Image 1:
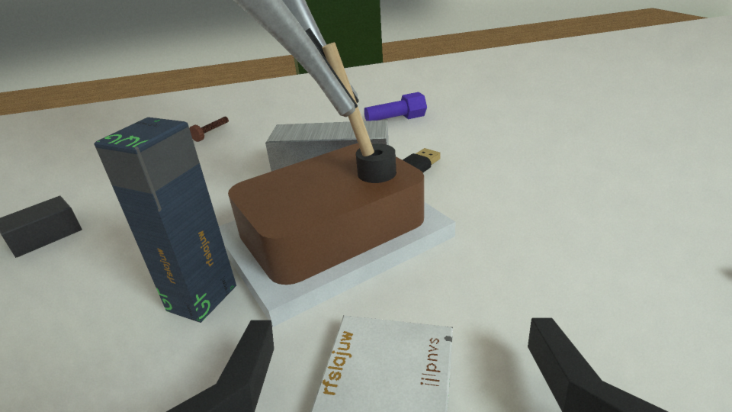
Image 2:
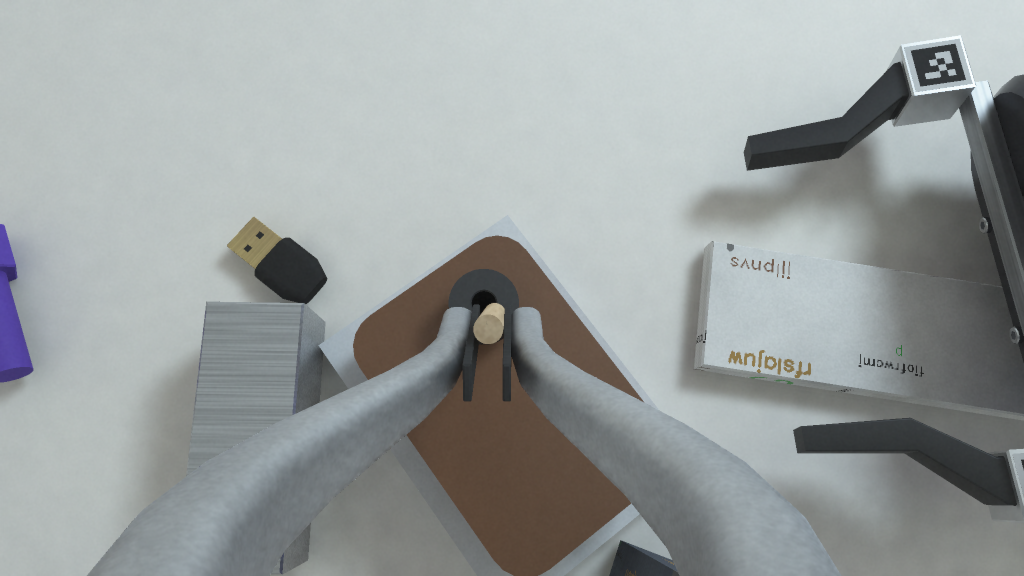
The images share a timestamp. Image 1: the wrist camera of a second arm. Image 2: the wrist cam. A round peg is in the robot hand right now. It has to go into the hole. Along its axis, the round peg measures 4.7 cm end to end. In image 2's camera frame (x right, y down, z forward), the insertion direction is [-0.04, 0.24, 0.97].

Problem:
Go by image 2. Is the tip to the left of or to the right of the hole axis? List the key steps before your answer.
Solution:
Tip at [494, 313], hole at [483, 302]
Gap along the axis ≈ 0.8 mm
Pushed straight in, it lands at [494, 314]
Its miss has a component of 10.9 px right
Scale that way ≈ 4.06 px/mm
Offset = 10.9 / 4.06 = 2.7 mm
Final answer: Right

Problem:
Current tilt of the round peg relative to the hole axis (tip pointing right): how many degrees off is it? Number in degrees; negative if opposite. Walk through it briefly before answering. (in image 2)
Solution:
Tip at [494, 313]
30 mm back along its center line: [491, 322]
If it were straight, that would be at [496, 283]
The difference has a component of 5.5 px left
At about 4.93 px/mm, that's 5.5 / 4.93 = 1.1 mm
Its tail end leans asin(1.1 / 30) = 2° that way, so its tip points right
Final answer: 2

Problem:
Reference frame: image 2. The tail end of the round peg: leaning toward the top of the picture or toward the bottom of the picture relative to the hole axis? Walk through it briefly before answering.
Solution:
Tip at [494, 313]
30 mm back along its center line: [491, 322]
If it were straight, that would be at [496, 283]
The difference has a component of 37.8 px toward the bottom of the picture
At about 4.81 px/mm, that's 37.8 / 4.81 = 7.9 mm
Its tail end leans asin(7.9 / 30) = 15° that way, so its tip points toward the top of the picture
Final answer: Down

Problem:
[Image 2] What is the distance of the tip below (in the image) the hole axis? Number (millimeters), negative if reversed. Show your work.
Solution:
Tip at [494, 313], hole at [483, 302]
Gap along the axis ≈ 0.8 mm
Pushed straight in, it lands at [494, 314]
Its miss has a component of 11.7 px toward the bottom of the picture
Scale that way ≈ 3.97 px/mm
Offset = 11.7 / 3.97 = 2.9 mm
Final answer: 2.9
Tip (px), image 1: [368, 153]
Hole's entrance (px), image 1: [375, 152]
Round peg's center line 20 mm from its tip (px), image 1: [352, 110]
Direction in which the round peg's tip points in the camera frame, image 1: [0.32, 0.83, 0.46]
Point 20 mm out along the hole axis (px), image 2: [483, 282]
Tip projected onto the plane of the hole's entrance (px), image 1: [368, 155]
